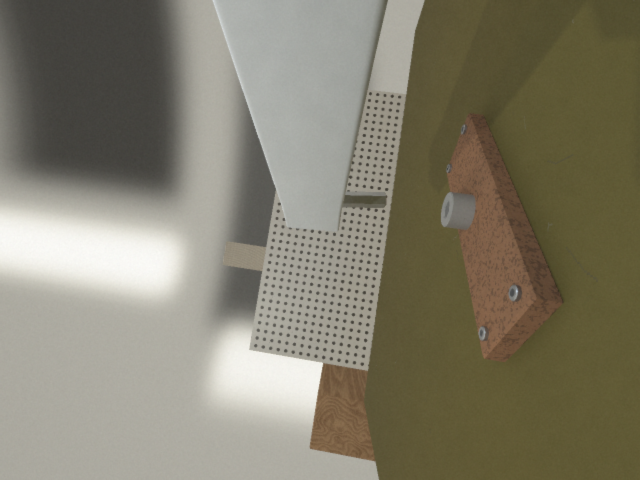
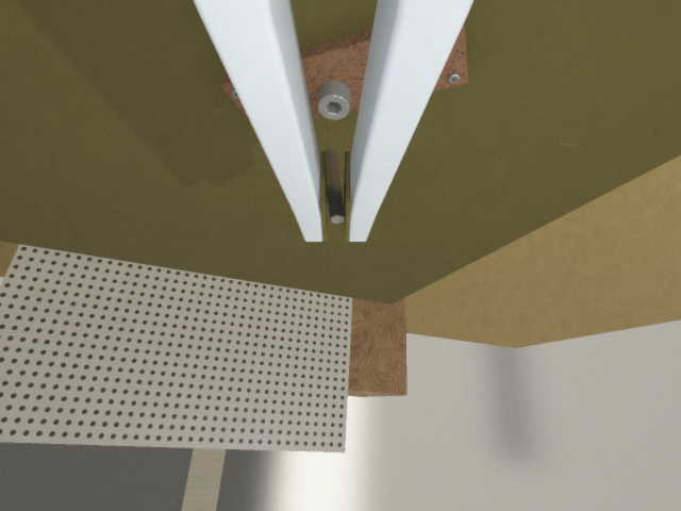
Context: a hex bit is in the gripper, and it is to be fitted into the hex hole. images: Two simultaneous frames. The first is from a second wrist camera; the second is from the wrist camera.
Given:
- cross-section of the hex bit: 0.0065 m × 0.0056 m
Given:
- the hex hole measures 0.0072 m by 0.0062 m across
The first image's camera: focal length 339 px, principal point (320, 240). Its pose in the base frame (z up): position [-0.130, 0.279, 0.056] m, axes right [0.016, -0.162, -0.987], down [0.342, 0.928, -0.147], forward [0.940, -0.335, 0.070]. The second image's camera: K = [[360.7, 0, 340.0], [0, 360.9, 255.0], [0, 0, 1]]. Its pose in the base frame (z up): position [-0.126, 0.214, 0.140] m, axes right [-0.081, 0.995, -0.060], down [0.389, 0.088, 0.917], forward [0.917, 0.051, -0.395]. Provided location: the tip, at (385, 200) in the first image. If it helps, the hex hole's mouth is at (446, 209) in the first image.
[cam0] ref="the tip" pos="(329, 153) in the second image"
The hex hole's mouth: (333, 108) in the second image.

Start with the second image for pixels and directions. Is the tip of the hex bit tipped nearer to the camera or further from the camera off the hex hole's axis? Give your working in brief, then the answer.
If it were straight, the hex bit would be seen about 51° from end-on
It's seen about 48° from end-on
Its rear end leans 51 - 48 = 3° nearer to the camera, so its tip points further from the camera
So: further

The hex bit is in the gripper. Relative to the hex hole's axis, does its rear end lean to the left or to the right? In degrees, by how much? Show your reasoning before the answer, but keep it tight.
Tip at (329, 153)
30 mm back along its center line: (336, 213)
If it were straight, that would be at (323, 216)
The difference has a component of 12.9 px to the right
At about 2.61 px/mm, that's 12.9 / 2.61 = 4.9 mm
Its rear end leans asin(4.9 / 30) = 9° that way, so its tip points to the left
So: right, 9°

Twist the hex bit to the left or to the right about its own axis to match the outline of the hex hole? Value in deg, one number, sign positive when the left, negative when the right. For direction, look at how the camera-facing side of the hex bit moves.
21

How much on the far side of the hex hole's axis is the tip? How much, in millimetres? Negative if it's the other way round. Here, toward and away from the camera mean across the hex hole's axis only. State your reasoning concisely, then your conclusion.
The second image: tip at (329, 153), hex hole at (333, 108)
The first image: tip at (385, 200), hex hole at (446, 209)
Let g be the gap along the axis, d the offset away from the second image's camera, and s the offset to the right in the second image
s ≈ -0.2 mm
In the second image it looks 17.4 mm out along the axis: 0.7 g + 0.71 d = 17.4
In the first image it looks 24.0 mm out along the axis: 0.96 g + 0.24 d - 0.12 s = 24.0
Solving: g = 25.0 mm, d = -0.2 mm
So: -0.2
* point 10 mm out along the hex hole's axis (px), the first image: (421, 205)
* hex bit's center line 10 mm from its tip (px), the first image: (360, 199)
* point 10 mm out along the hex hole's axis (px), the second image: (332, 126)
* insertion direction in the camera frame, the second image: [0.06, -0.92, 0.39]
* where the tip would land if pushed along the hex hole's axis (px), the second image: (333, 108)
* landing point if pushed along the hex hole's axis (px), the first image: (446, 208)
